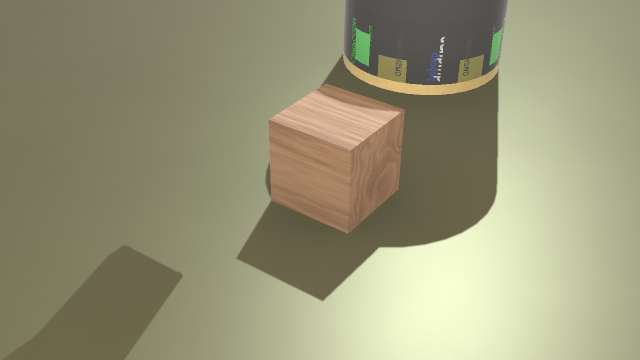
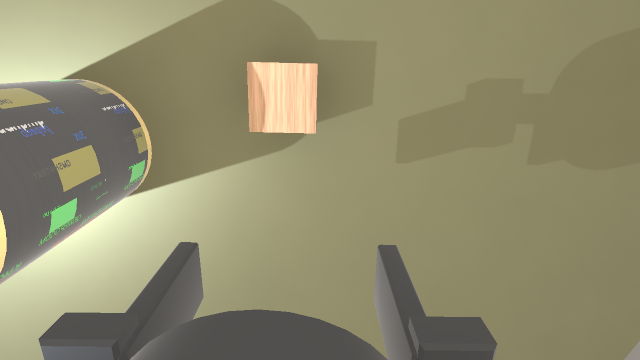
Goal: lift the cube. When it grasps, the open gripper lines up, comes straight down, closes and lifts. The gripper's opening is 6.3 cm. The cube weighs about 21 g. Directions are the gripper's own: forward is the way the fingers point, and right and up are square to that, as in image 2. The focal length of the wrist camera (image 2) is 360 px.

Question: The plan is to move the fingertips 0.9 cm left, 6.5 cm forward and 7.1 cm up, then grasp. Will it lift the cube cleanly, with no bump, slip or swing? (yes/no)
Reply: yes

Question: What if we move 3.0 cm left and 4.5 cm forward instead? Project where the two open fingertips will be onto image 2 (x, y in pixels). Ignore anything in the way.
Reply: [169, 217] and [299, 219]

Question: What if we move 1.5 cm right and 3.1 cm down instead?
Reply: [247, 337] and [407, 338]

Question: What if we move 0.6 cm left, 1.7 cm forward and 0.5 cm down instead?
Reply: [202, 256] and [354, 258]

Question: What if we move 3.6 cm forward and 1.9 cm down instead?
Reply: [228, 261] and [360, 263]

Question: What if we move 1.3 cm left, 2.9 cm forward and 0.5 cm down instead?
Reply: [194, 242] and [335, 244]

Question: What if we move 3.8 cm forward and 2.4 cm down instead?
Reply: [231, 269] and [360, 271]

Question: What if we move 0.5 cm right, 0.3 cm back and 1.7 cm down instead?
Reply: [217, 313] and [386, 315]
